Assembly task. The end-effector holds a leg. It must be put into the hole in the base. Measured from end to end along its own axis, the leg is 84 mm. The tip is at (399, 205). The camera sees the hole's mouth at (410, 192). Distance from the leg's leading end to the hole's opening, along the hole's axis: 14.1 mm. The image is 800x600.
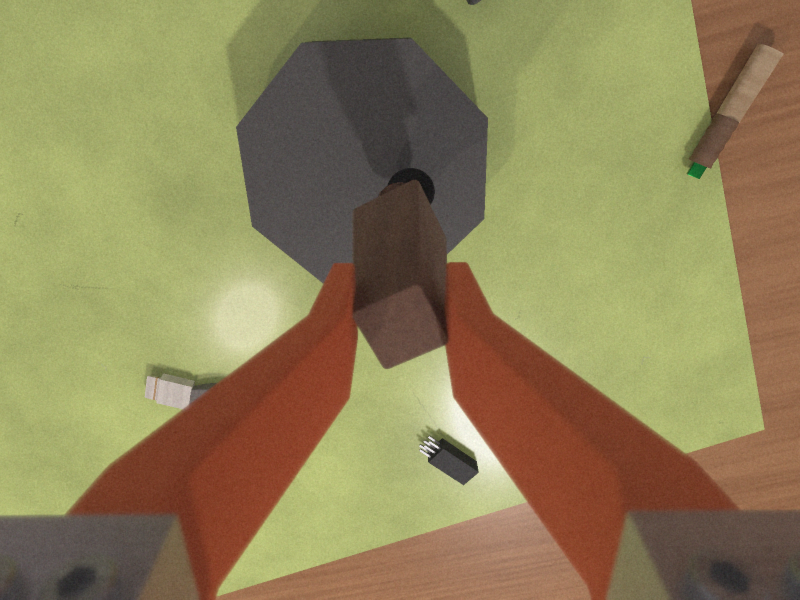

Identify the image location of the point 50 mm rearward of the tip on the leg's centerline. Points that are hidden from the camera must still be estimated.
(400, 262)
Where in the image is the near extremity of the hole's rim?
(409, 168)
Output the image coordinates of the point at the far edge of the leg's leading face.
(400, 225)
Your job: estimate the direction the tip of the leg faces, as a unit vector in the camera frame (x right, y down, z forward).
[0.00, -0.44, 0.90]
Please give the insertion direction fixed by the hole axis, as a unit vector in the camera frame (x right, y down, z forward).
[0.00, -0.44, 0.90]
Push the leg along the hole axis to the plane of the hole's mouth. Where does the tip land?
(399, 193)
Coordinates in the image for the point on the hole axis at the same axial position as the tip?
(411, 203)
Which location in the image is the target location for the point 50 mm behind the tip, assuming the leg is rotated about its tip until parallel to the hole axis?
(400, 262)
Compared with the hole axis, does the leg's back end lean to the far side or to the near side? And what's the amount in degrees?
0 degrees
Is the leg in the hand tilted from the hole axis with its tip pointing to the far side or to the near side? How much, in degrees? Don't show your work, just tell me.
0 degrees
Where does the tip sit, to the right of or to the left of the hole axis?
Left
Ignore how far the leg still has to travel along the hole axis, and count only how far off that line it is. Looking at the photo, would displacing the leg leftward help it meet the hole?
No
